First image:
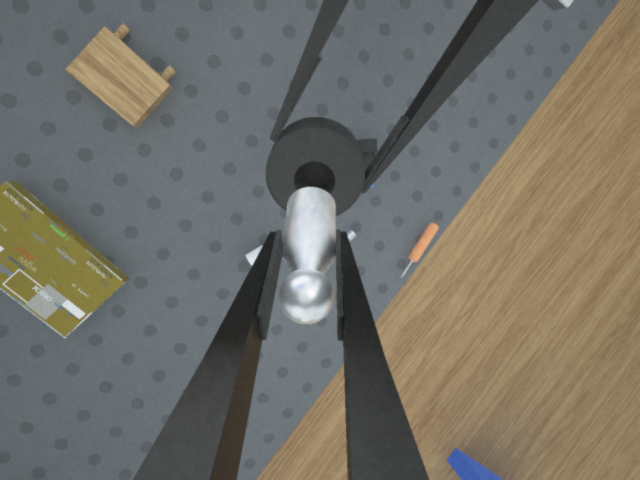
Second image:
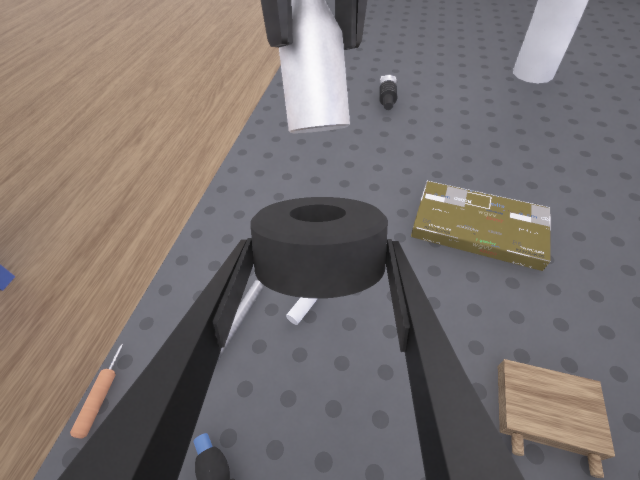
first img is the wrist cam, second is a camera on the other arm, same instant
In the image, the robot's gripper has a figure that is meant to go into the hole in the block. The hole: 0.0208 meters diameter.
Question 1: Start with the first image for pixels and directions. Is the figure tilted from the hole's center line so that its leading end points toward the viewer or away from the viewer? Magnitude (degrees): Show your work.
If it were straight, the figure would be seen about 28° from end-on
It's seen about 38° from end-on
Its back end leans 38 - 28 = 10° away from the viewer, so its leading end points toward the viewer
So: toward, 10 degrees
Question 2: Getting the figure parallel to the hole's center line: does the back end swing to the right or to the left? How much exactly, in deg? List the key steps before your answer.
Leading end at (311, 205)
50 mm back along its center line: (306, 300)
If it were straight, that would be at (304, 281)
The difference has a component of 3.6 px to the right
At about 3.12 px/mm, that's 3.6 / 3.12 = 1.2 mm
Its back end leans asin(1.2 / 50) = 1° that way, so its leading end points to the left
So: left, 1 degree
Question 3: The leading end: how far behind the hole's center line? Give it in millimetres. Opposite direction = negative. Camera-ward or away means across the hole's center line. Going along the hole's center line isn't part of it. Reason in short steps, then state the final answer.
The first image: leading end at (311, 205), hole at (314, 181)
The second image: leading end at (319, 129), hole at (317, 212)
Let g be the gap along the axis, d the offset away from the first image's camera, and s the offset to the right in the first image
s ≈ -0.4 mm
In the first image it looks 10.4 mm out along the axis: 0.41 g + 0.91 d = 10.4
In the second image it looks 27.6 mm out along the axis: 0.95 g + 0.28 d - 0.11 s = 27.6
Solving: g = 29.6 mm, d = -1.9 mm
So: -1.9
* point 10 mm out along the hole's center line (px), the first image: (313, 190)
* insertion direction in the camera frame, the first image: [0.03, -0.55, 0.83]
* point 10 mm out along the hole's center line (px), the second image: (317, 185)
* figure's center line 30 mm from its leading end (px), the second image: (309, 30)
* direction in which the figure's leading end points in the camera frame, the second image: [0.11, 0.97, 0.23]
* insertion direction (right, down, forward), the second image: [0.02, 0.93, 0.37]
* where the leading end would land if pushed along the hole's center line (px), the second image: (320, 214)
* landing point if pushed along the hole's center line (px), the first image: (314, 177)
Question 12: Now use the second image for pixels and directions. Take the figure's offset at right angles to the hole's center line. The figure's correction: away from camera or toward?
Away from the camera.
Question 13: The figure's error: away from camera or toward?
Toward the camera.
